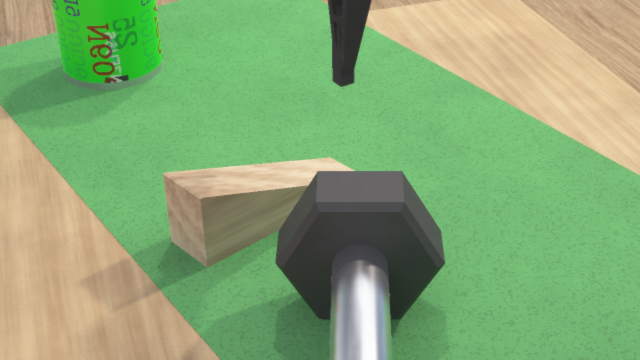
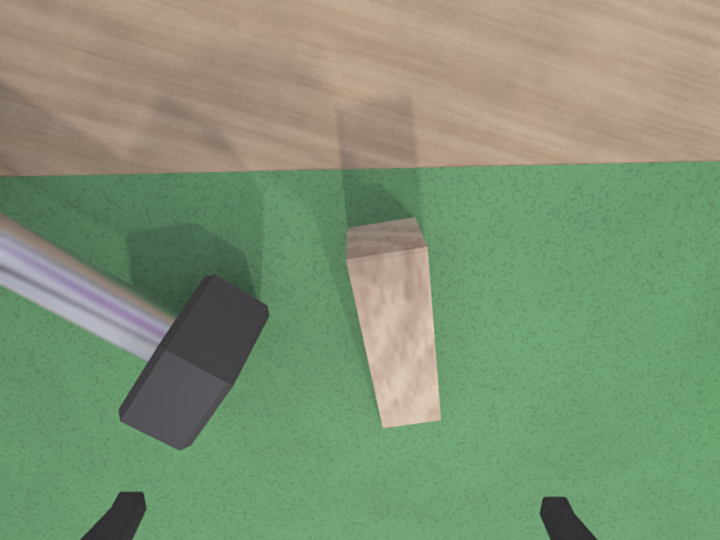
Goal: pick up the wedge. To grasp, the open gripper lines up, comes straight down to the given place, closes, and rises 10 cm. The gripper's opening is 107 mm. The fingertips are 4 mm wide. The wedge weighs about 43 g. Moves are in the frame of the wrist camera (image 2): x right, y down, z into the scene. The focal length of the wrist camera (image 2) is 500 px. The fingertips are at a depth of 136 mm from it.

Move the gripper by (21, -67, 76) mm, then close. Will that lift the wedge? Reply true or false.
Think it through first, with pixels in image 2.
Open fingertips: (272, 257) and (524, 263)
Their height above the table: 16 mm
Way in: clear.
The fingers overlap it by 22 mm from their tips.
Width at the pads: 30 mm
Once gripped, the pads press on it about 5° from head-on.
Weight: about 43 g
Center of mass: (395, 313), 27 mm horizontally from the middle of where it's gripped
The pads can hold that.
Answer: true

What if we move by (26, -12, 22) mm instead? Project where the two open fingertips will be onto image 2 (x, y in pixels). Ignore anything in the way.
(259, 430) and (597, 435)
